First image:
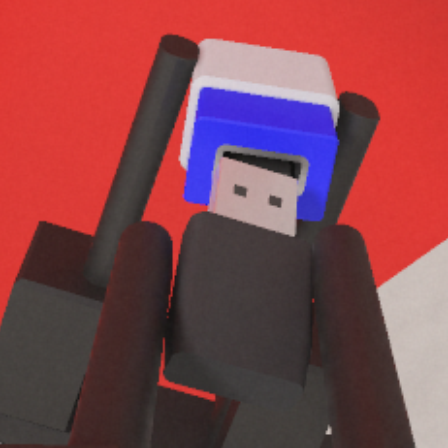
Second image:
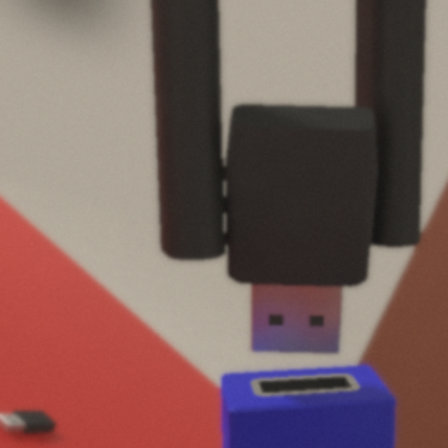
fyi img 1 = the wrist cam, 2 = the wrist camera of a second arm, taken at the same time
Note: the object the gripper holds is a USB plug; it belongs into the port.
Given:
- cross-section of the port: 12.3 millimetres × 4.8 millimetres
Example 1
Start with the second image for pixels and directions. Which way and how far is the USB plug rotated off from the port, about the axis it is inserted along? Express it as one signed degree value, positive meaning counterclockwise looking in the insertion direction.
-10°
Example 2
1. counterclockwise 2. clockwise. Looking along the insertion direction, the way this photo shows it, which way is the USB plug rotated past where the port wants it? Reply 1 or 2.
2
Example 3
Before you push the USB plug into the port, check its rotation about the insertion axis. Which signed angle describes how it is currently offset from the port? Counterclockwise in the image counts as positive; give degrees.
-10°
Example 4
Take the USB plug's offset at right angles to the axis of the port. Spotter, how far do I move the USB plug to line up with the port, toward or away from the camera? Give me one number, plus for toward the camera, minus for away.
+1 mm
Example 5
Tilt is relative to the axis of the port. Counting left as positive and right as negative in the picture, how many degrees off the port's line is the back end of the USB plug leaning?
-2°
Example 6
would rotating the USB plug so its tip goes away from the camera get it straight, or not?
no
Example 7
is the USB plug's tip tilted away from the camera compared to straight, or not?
yes
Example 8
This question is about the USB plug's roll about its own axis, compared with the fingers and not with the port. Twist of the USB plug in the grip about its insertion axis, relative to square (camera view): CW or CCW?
CW
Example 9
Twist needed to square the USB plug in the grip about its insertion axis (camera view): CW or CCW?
CCW
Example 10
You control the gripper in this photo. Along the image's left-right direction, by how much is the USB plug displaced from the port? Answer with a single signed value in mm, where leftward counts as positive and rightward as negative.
+1 mm
